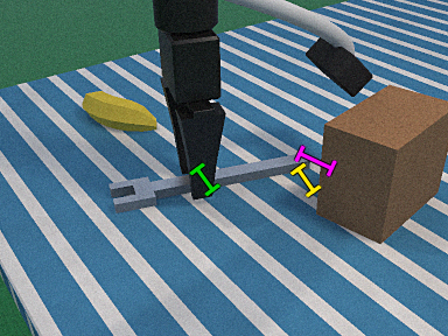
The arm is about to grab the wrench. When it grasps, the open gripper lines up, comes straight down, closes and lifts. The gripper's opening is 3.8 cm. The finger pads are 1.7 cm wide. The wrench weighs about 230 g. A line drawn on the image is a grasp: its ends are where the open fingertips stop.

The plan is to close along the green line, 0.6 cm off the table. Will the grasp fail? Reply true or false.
false
